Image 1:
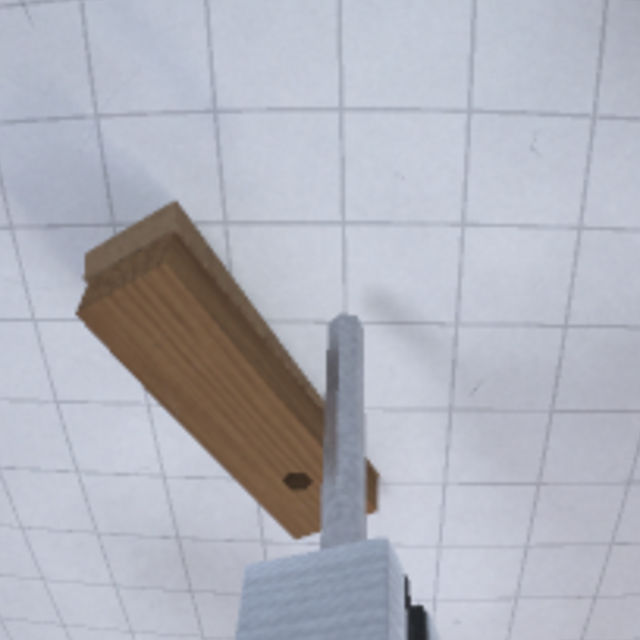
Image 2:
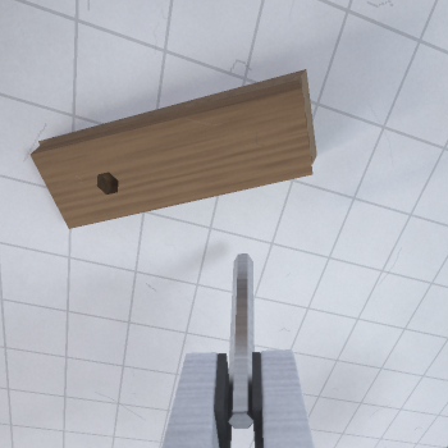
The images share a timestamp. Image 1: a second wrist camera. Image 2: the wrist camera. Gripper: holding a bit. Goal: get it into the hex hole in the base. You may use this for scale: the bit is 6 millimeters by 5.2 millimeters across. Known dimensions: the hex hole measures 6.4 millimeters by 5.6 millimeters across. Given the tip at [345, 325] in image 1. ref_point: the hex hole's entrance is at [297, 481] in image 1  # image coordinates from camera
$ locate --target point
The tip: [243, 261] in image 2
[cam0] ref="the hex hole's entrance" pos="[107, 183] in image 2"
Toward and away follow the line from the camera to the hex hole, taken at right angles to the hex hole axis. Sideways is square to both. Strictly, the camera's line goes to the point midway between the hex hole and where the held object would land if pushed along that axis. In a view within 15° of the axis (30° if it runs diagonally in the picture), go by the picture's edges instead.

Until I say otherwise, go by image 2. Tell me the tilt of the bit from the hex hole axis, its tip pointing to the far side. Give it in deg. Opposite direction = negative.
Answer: 0
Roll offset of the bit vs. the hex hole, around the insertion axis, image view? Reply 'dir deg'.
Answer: cw 10
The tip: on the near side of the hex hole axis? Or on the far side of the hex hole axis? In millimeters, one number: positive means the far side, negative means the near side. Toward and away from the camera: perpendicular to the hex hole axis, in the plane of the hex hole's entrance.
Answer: 8.7
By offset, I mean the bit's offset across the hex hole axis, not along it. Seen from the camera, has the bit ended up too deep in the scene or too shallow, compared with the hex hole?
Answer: Too deep
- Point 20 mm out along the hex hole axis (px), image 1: [292, 561]
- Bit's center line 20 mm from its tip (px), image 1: [344, 408]
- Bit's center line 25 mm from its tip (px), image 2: [242, 306]
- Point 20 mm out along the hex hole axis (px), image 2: [90, 213]
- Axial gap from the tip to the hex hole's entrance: 2.0 mm
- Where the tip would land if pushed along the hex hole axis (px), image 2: [243, 257]
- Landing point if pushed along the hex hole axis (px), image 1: [345, 318]
